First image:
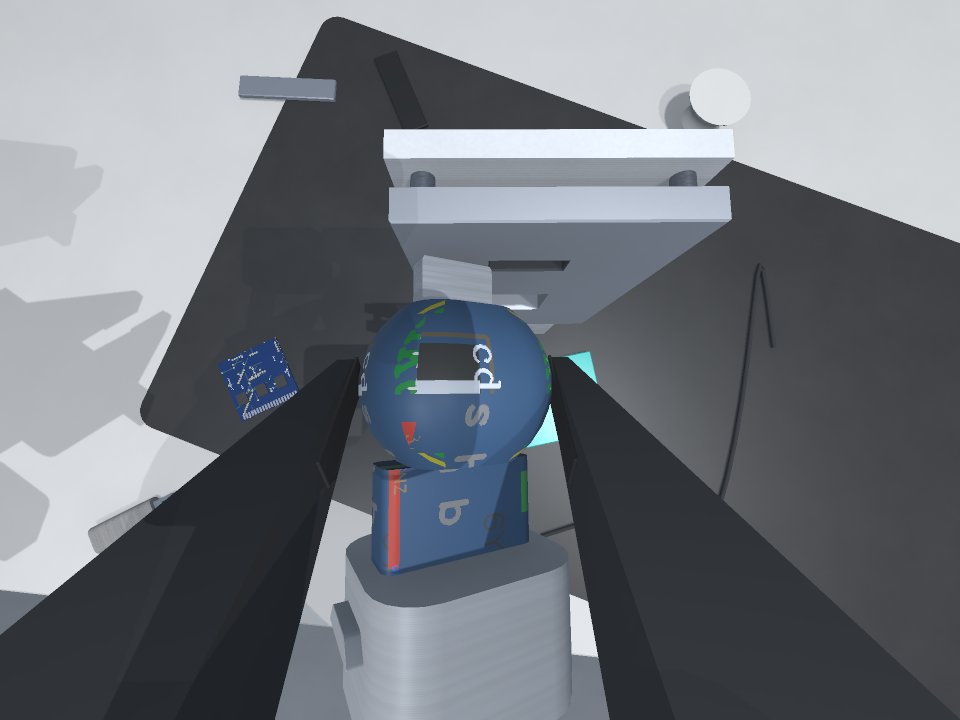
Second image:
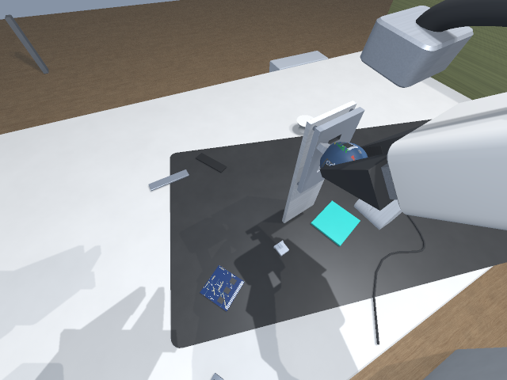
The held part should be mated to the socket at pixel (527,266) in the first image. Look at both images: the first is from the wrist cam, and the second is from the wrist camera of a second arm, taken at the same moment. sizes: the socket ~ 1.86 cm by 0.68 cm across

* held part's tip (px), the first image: (453, 265)
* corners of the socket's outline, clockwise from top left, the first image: (490, 261), (568, 261), (561, 270), (489, 270)
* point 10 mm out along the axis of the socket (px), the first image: (528, 305)
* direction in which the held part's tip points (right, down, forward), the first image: [-0.01, -1.00, 0.10]
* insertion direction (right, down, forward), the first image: [-0.01, -1.00, 0.10]
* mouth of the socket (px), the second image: (334, 140)
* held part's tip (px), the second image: (322, 145)
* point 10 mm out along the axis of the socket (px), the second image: (341, 145)
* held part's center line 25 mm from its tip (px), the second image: (340, 160)
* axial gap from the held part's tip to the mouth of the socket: 0.0 cm
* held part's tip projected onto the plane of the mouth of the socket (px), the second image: (322, 145)
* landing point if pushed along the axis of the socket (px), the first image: (453, 264)
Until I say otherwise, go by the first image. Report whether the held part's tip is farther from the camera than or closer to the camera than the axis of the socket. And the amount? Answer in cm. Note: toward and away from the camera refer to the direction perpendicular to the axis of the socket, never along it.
0.2 cm closer
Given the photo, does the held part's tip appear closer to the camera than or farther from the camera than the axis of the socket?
closer
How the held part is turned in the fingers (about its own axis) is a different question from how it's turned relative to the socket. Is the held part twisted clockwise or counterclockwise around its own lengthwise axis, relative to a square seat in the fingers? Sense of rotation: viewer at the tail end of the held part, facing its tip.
clockwise
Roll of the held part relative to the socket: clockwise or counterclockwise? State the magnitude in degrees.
28.4° clockwise
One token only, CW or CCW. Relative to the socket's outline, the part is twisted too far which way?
CW
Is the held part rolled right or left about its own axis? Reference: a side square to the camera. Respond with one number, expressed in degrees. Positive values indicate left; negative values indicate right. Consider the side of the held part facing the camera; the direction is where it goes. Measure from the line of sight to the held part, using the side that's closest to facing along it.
-25.3
